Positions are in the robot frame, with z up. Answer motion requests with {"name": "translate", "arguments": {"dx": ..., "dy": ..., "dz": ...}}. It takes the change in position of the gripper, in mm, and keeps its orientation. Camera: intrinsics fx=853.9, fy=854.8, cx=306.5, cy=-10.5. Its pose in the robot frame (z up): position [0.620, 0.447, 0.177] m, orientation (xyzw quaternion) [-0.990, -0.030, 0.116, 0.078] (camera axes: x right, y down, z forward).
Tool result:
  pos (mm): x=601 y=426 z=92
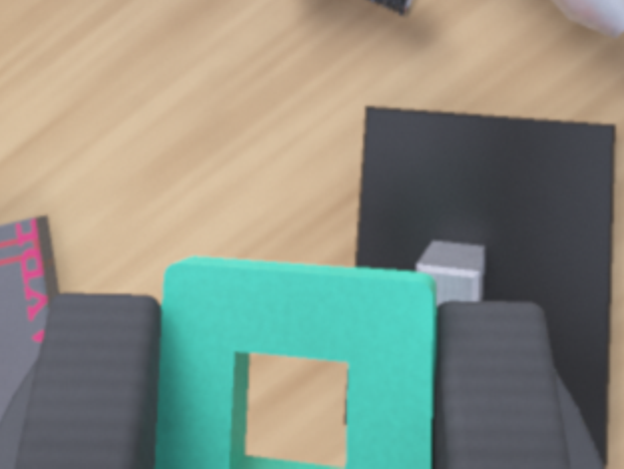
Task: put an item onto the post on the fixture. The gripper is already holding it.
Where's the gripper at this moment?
x=601 y=426 z=92

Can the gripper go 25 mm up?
{"name": "translate", "arguments": {"dx": 0, "dy": 0, "dz": 25}}

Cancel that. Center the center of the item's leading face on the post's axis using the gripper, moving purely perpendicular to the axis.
{"name": "translate", "arguments": {"dx": 10, "dy": 0, "dz": 0}}
